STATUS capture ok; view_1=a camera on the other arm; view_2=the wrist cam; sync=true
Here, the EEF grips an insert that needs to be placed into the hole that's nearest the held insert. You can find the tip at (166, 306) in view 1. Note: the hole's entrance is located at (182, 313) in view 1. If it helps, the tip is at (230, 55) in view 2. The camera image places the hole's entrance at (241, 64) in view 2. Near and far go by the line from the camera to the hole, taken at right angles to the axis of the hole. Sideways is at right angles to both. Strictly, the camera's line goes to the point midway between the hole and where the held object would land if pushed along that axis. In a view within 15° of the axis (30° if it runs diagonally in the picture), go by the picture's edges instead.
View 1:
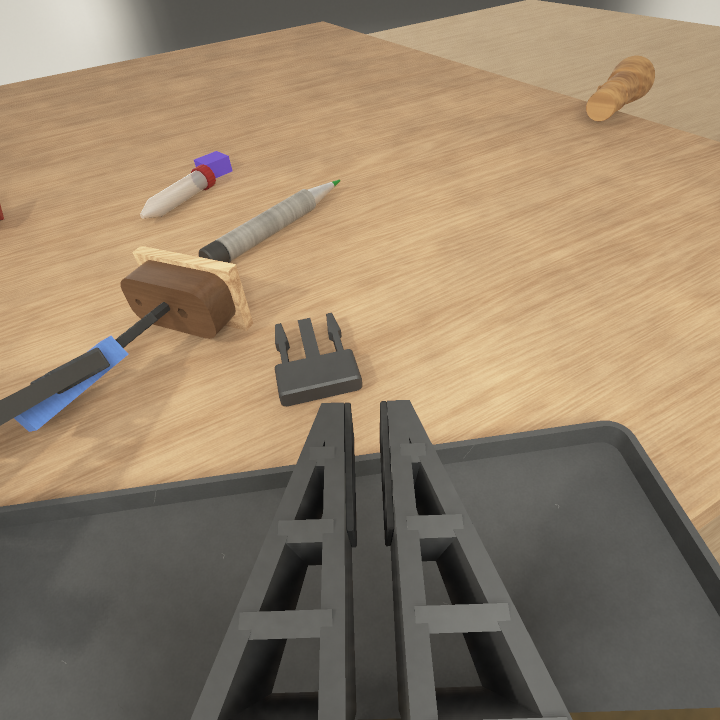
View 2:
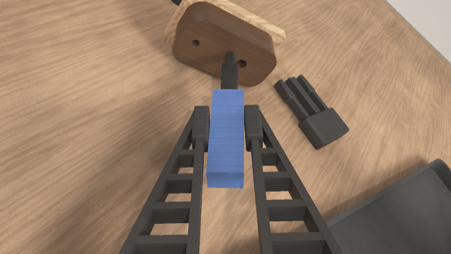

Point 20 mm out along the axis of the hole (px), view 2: (244, 91)
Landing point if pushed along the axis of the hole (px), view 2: (230, 54)
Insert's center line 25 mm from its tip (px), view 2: (229, 88)
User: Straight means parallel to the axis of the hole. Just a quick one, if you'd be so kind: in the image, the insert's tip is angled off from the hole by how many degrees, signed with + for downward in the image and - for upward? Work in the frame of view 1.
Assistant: +3°
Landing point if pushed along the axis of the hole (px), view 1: (166, 305)
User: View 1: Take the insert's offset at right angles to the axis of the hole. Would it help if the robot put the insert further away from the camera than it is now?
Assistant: No
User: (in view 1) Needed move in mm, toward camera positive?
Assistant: 4.7 mm
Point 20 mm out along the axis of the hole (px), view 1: (154, 340)
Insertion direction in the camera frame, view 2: [-0.05, -0.77, 0.64]
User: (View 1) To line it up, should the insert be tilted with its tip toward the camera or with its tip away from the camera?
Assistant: Tilt it 4° with its tip away from the camera.
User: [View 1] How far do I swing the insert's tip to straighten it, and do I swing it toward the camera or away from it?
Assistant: 4°, away from the camera
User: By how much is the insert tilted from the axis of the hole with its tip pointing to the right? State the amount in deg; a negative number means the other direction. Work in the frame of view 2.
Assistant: 4
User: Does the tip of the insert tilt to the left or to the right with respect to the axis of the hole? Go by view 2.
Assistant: Right
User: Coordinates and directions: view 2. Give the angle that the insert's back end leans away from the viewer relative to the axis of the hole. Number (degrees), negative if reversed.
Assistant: -3
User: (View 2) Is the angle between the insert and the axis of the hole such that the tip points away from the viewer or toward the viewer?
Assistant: Away
